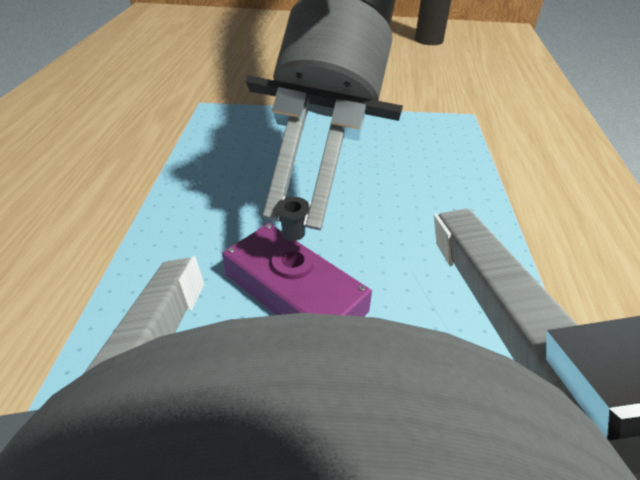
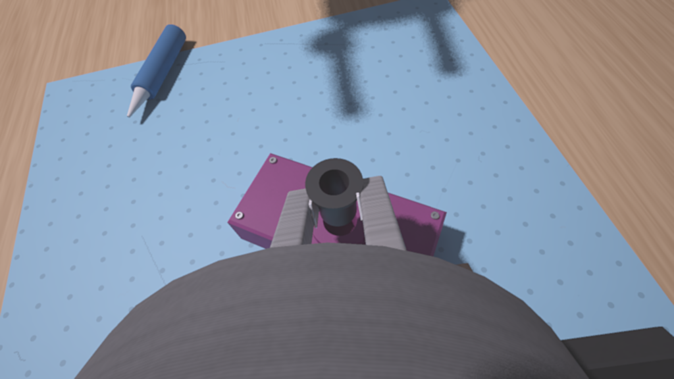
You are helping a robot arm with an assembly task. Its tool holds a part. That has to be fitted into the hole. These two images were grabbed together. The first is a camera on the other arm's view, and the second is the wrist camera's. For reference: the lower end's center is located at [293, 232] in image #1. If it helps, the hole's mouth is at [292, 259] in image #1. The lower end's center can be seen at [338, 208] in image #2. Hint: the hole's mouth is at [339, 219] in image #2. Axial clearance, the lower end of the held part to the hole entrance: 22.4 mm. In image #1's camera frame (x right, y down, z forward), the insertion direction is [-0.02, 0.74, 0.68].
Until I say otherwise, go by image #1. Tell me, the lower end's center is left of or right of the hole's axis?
Right
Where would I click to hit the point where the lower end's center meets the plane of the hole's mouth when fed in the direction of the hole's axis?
[294, 255]
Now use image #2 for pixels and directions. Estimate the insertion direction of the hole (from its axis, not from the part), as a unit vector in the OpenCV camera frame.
[0.06, 0.49, 0.87]
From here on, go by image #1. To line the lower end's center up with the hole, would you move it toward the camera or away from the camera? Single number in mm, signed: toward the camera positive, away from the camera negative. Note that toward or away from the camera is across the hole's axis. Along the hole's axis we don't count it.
4
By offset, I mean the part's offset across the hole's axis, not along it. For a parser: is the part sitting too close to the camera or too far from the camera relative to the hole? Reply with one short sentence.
It is too far from the camera.
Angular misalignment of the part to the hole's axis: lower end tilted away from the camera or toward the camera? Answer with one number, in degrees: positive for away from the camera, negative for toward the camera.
0.4
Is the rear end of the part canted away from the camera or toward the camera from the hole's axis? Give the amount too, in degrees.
Toward, 0.4°
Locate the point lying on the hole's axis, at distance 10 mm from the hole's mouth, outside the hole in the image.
[292, 249]
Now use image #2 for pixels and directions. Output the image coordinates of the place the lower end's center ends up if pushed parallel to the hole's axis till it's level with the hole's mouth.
[341, 227]
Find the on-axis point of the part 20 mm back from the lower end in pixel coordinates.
[334, 187]
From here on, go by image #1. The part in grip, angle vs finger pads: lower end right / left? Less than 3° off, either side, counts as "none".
Right
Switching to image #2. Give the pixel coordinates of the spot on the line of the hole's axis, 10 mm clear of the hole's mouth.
[338, 211]
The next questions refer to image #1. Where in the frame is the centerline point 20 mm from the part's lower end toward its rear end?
[292, 211]
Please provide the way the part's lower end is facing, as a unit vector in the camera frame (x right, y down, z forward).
[-0.02, 0.73, 0.68]
